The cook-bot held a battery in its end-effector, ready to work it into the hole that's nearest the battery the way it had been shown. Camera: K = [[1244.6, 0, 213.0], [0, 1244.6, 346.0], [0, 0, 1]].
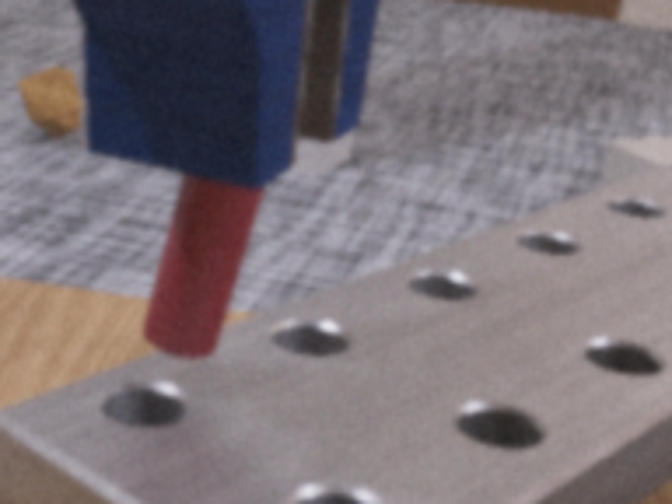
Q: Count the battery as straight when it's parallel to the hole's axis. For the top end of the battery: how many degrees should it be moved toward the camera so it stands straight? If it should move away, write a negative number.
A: -5.9°
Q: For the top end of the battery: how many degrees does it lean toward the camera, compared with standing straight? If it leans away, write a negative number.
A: +5.9°
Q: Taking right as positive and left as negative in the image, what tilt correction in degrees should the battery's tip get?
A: 10.4°
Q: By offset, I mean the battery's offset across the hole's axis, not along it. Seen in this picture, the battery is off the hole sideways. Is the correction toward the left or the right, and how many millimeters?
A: Toward the left, 4 mm
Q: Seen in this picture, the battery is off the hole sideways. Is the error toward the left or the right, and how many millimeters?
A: Toward the right, 4 mm
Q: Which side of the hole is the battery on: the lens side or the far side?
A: the far side
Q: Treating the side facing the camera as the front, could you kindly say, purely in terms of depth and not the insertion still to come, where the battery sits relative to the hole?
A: Behind it
